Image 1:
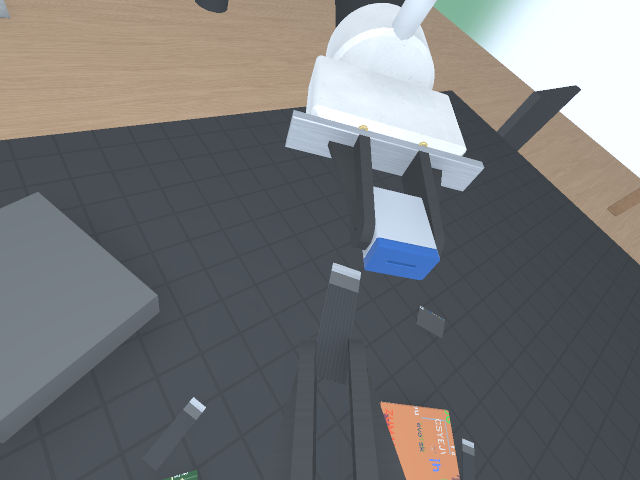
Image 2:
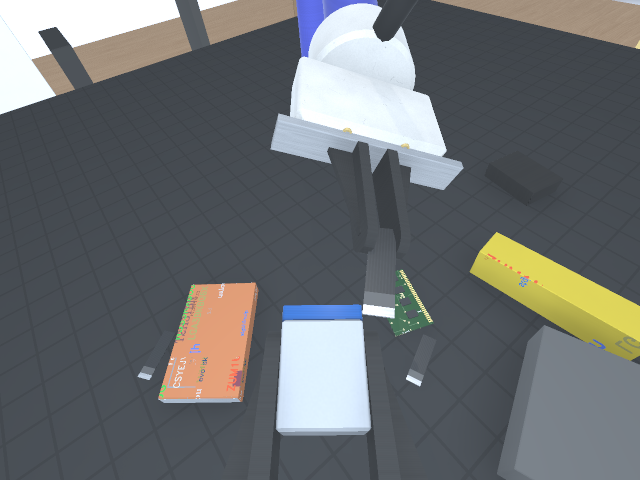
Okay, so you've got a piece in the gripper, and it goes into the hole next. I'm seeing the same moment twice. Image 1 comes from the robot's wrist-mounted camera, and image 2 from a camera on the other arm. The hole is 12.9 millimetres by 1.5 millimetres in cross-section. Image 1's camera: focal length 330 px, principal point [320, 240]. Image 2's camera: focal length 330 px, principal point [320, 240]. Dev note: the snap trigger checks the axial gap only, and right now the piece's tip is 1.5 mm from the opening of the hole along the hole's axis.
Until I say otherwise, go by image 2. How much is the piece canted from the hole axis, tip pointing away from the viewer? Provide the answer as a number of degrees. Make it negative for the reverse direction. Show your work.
Tip at [378, 316]
30 mm back along its center line: [381, 253]
If it were straight, that would be at [371, 250]
The difference has a component of 3.4 px away from the viewer
At about 1.22 px/mm, that's 3.4 / 1.22 = 2.8 mm
Its rear end leans asin(2.8 / 30) = 5° that way, so its tip points toward the viewer
So: -5

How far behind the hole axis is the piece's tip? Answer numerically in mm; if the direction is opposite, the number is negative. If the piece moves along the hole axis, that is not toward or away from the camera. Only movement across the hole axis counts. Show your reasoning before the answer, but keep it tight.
Image 2: tip at [378, 316], hole at [322, 313]
Image 1: tip at [347, 267], hole at [401, 264]
Let g be the gap along the axis, d the offset away from image 2's camera, and s the offset to the right in image 2
s ≈ 20.8 mm
In image 2 it looks -1.1 mm out along the axis: 0.93 g - 0.37 d + 0.03 s = -1.1
In image 1 it looks -2.5 mm out along the axis: 0.8 g + 0.47 d - 0.37 s = -2.5
Solving: g = 1.5 mm, d = 8.5 mm
So: 8.5

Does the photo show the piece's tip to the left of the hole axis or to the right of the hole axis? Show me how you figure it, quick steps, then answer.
Tip at [378, 316], hole at [322, 313]
Gap along the axis ≈ 1.5 mm
Pushed straight in, it lands at [378, 319]
Its miss has a component of 55.9 px to the right
Scale that way ≈ 2.69 px/mm
Offset = 55.9 / 2.69 = 20.8 mm
So: Right

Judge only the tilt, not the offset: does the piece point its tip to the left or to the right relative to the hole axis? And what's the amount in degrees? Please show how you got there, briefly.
Tip at [378, 316]
30 mm back along its center line: [381, 253]
If it were straight, that would be at [371, 250]
The difference has a component of 11.0 px to the right
At about 2.31 px/mm, that's 11.0 / 2.31 = 4.8 mm
Its rear end leans asin(4.8 / 30) = 9° that way, so its tip points to the left
So: Left, 9°

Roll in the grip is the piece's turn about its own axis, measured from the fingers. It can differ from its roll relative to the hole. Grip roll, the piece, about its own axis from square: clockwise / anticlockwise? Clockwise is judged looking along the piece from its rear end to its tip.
Clockwise

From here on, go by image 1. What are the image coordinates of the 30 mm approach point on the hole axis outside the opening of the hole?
[415, 332]

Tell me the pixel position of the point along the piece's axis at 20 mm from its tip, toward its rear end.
[339, 311]

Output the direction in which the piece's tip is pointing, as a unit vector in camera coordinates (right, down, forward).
[0.19, -0.75, 0.63]

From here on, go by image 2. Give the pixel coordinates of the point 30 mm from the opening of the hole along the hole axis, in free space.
[321, 245]

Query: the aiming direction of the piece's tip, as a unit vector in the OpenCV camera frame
[-0.16, 0.77, -0.62]

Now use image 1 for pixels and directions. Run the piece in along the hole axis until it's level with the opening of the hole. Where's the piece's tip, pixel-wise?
[346, 264]
